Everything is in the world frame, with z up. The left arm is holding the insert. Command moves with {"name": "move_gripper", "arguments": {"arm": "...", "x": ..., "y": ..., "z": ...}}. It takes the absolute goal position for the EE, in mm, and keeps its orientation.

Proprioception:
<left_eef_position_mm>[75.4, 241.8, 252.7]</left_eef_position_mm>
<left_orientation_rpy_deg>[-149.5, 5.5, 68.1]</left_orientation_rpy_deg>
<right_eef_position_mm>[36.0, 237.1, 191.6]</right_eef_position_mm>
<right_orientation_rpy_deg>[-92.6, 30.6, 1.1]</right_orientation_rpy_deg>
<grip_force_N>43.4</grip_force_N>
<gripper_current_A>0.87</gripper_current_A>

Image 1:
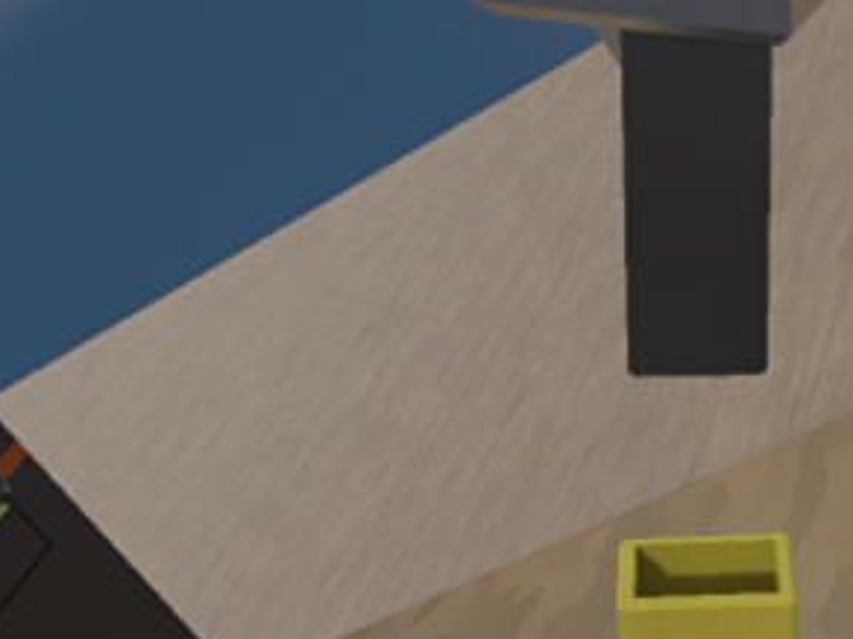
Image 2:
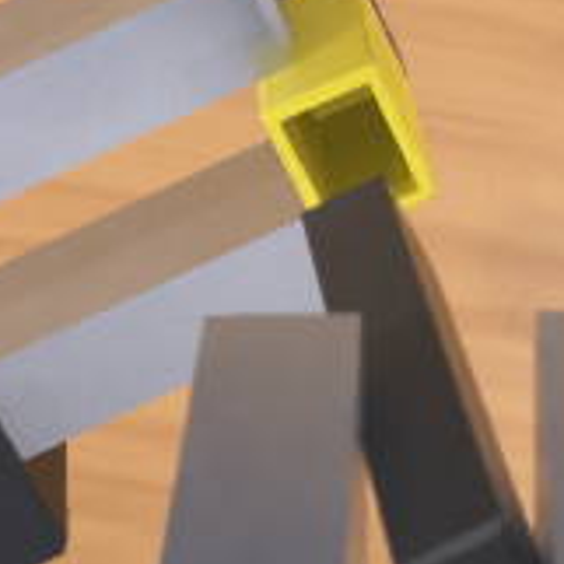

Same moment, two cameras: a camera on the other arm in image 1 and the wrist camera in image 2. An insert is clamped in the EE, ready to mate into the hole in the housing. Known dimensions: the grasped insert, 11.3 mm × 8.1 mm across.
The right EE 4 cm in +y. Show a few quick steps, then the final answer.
Now at [36.0, 237.1, 191.6]
Move by [0.0, 40.0, 0.0]
x: 36.0 + 0.0 = 36.0
y: 237.1 + 40.0 = 277.1
z: 191.6 + 0.0 = 191.6
Answer: {"name": "move_gripper", "arguments": {"arm": "right", "x": 36.0, "y": 277.1, "z": 191.6}}
